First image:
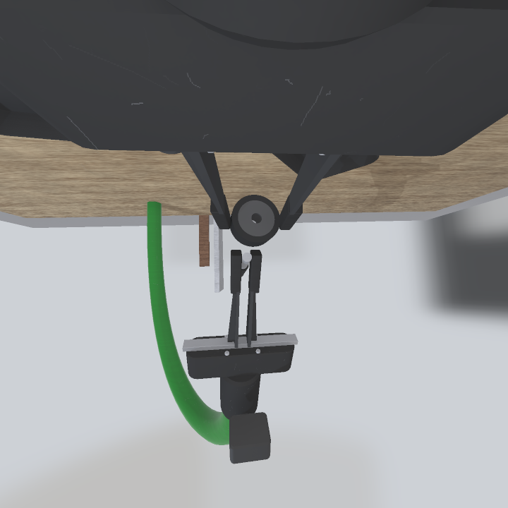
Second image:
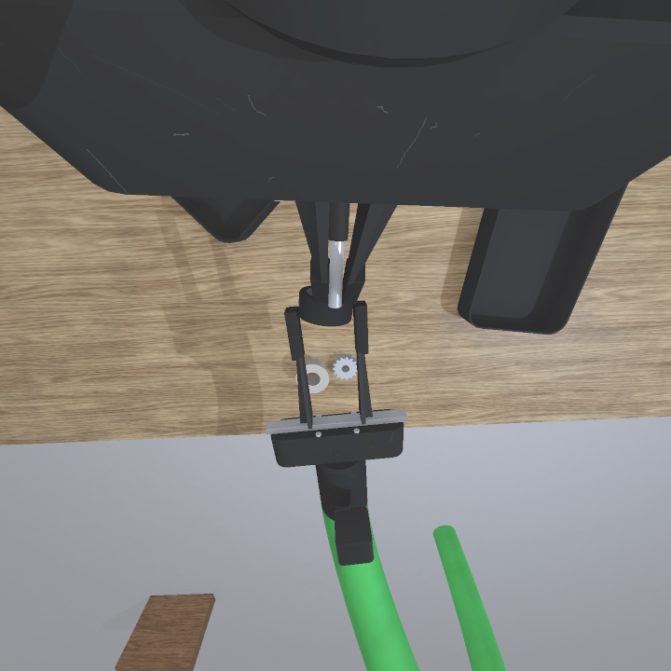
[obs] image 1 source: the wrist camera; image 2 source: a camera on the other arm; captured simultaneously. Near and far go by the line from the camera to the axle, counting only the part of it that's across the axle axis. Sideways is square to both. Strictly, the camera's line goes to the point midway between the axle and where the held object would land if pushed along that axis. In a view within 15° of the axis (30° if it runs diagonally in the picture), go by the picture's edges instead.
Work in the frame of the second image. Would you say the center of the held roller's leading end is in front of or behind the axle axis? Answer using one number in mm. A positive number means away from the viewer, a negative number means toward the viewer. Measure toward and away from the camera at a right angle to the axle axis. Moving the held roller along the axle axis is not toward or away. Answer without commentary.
+29.3
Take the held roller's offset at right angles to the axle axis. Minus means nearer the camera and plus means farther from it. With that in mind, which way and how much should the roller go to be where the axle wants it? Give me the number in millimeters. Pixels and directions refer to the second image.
-29.3 mm
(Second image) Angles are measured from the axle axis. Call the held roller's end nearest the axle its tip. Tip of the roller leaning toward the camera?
No
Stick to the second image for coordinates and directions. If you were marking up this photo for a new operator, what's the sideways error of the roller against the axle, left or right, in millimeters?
Left, 5.4 mm
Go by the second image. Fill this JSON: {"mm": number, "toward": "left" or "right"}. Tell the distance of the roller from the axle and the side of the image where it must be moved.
{"mm": 5.4, "toward": "right"}
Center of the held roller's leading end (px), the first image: [252, 224]
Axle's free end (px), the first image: [247, 257]
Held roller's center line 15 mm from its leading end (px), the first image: [255, 219]
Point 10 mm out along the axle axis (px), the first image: [248, 254]
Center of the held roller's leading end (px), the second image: [327, 292]
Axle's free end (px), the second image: [334, 305]
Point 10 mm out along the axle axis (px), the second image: [334, 319]
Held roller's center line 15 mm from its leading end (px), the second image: [325, 311]
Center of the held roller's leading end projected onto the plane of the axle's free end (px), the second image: [327, 289]
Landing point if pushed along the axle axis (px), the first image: [251, 225]
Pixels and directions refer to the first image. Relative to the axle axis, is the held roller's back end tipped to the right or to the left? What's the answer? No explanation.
Right
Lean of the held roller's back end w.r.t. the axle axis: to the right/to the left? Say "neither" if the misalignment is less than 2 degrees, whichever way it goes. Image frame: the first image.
Right
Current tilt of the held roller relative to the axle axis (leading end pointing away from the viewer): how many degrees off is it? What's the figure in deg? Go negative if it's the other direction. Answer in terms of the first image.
+1
